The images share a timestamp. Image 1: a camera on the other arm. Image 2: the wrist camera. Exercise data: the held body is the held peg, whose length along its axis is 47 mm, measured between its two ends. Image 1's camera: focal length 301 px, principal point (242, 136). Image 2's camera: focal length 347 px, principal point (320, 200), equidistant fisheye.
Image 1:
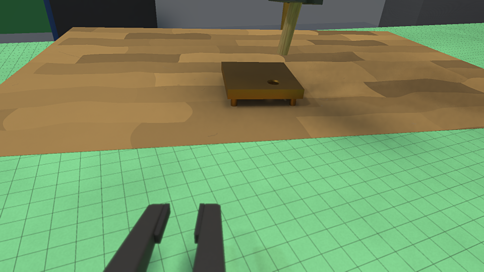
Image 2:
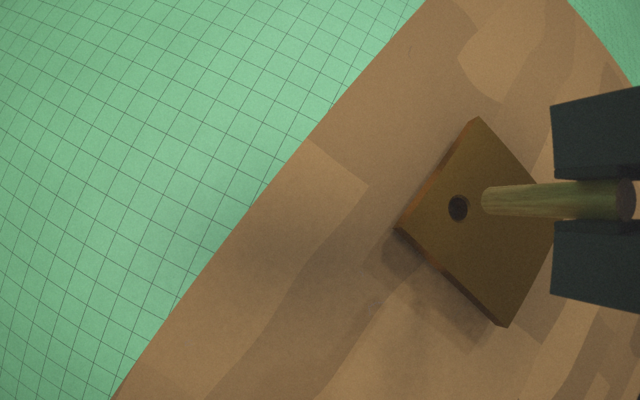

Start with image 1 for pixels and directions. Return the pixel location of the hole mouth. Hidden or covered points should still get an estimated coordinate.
(273, 82)
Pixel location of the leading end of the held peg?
(282, 53)
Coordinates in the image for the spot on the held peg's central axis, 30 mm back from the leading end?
(294, 8)
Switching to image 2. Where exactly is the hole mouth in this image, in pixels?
(459, 208)
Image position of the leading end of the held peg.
(491, 200)
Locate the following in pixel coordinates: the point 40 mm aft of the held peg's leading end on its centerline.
(600, 199)
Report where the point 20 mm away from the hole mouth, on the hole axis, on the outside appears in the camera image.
(496, 202)
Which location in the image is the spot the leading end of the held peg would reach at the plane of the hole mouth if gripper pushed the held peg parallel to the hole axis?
(450, 208)
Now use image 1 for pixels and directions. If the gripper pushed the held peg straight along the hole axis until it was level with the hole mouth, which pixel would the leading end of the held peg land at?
(278, 83)
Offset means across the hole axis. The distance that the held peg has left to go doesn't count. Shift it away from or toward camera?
Away
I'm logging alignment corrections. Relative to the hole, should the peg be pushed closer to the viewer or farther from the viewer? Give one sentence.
It should be pushed farther from the viewer.
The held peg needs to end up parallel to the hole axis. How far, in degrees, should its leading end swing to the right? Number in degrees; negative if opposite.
9
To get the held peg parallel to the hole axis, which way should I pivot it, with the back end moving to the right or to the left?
Left
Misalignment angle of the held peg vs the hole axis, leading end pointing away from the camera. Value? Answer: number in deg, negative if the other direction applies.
-3
